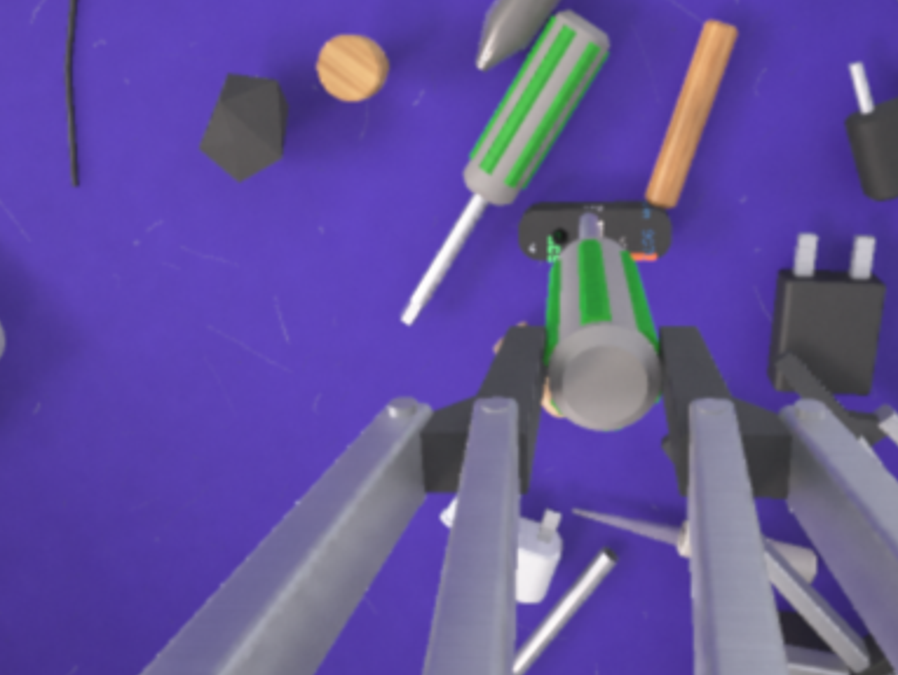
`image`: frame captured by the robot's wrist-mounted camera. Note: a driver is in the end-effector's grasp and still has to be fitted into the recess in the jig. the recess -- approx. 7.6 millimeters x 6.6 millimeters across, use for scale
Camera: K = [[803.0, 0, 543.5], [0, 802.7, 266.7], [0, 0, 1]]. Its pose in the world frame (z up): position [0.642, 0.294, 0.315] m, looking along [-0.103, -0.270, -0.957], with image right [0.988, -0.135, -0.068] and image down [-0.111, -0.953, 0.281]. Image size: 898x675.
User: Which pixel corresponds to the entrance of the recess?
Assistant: (560, 236)
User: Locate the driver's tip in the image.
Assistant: (588, 221)
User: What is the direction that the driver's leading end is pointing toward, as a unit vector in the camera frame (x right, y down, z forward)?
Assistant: [0.03, -0.28, 0.96]
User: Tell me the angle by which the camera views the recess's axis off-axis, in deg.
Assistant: 14 degrees
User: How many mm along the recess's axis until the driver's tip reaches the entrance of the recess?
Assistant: Can't tell exactly when looking along the axis: probably 15 to 47 mm. A side view would help.
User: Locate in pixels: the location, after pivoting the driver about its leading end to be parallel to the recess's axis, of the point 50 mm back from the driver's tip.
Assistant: (586, 259)
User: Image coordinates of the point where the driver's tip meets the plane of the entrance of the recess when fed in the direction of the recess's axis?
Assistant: (589, 208)
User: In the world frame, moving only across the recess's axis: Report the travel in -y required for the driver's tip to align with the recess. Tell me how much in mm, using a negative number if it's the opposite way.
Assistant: +10.0
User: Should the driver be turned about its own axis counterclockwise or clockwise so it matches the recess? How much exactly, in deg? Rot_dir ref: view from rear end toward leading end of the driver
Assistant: Hard to tell from this view: somewhere between 14 degrees clockwise and 16 degrees counterclockwise. A closer look or another angle would help.
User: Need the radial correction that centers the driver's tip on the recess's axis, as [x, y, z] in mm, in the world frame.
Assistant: [-12.8, -10.0, 0.0]
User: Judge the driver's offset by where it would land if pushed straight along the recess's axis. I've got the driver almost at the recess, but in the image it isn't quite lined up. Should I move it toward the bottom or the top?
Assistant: bottom
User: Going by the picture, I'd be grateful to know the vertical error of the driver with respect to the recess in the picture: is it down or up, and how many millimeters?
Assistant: Up, 11.7 mm
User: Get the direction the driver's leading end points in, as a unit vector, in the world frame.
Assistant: [-0.04, 0.00, -1.00]
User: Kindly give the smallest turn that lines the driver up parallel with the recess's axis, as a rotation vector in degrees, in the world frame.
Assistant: [0, -2, 0]
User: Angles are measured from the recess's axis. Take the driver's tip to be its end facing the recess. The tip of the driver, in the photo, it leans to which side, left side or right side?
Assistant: left
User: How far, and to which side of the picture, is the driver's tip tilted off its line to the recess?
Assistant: 2° to the left
